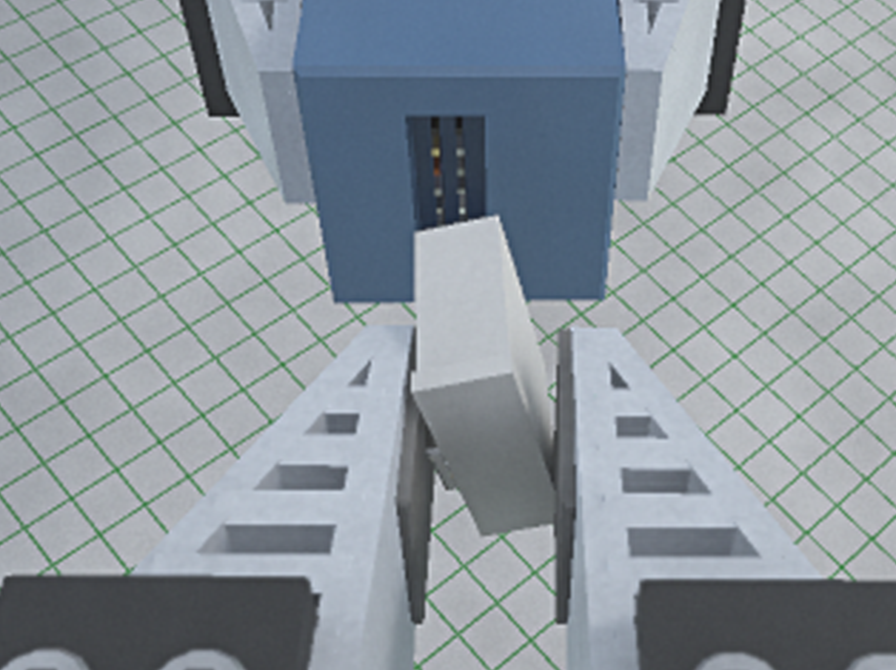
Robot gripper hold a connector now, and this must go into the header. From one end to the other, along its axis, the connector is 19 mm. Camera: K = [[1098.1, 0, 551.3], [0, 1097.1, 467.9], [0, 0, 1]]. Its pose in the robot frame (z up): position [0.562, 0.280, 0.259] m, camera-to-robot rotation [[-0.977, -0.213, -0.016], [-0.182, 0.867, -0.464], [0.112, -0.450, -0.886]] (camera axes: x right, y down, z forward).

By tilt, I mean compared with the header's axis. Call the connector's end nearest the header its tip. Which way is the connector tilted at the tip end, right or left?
Left
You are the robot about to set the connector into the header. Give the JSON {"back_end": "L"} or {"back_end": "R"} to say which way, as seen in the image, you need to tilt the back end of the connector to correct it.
{"back_end": "L"}
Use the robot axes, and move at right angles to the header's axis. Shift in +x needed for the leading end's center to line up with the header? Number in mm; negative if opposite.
3.2
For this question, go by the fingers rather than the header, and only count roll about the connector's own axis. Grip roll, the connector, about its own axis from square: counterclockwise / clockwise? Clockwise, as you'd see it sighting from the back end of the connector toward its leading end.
counterclockwise
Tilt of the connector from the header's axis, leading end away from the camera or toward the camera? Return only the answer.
toward
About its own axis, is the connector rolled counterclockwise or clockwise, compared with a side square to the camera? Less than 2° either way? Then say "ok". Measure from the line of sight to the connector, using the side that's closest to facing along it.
counterclockwise
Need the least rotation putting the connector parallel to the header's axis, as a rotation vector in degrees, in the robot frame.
[2, 1, -2]
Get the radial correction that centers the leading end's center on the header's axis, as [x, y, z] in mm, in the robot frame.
[3.2, 1.2, -2.4]
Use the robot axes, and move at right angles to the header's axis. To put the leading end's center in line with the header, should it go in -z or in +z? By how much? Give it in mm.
-z, 2.4 mm
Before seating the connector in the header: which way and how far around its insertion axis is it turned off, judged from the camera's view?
counterclockwise 13°
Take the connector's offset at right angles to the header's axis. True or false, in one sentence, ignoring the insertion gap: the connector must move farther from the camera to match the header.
True, it must move farther from the camera.
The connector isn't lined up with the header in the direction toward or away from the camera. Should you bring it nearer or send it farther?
Farther
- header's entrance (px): (449, 200)
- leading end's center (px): (484, 301)
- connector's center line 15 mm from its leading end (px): (493, 426)
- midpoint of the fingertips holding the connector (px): (493, 395)
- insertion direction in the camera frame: [-0.05, -0.79, 0.61]
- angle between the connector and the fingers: 6°
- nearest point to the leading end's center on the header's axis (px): (447, 318)
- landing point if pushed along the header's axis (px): (482, 184)
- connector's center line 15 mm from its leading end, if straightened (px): (486, 422)
